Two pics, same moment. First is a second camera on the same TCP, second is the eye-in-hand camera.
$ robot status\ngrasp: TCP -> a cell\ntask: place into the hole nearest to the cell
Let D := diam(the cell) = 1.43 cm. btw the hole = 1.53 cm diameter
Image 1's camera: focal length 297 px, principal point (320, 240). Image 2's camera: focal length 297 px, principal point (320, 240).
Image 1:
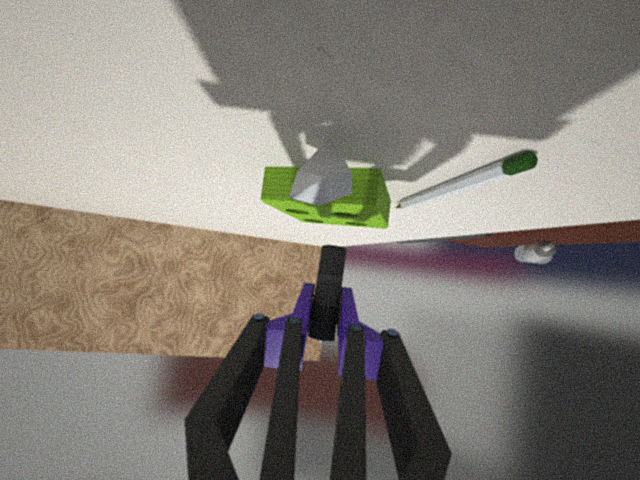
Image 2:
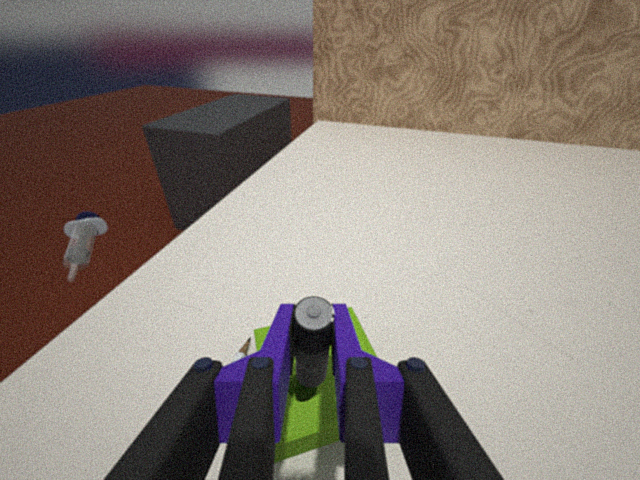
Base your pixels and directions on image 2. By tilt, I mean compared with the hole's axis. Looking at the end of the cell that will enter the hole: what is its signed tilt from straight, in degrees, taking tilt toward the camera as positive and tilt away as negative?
-8°
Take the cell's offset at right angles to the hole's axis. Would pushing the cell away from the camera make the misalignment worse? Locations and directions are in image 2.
No
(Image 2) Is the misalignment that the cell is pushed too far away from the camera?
No
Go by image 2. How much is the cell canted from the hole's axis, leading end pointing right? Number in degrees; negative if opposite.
-1
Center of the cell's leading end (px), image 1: (334, 247)
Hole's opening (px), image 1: (346, 215)
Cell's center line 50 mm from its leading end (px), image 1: (321, 339)
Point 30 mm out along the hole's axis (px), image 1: (340, 266)
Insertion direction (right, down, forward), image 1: [0.12, -0.99, 0.09]
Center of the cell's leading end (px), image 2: (311, 371)
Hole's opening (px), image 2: (302, 386)
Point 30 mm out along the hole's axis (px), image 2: (301, 352)
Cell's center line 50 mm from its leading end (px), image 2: (313, 312)
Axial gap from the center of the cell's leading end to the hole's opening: 19.9 mm
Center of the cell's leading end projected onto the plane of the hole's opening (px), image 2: (311, 393)
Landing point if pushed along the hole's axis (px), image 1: (338, 213)
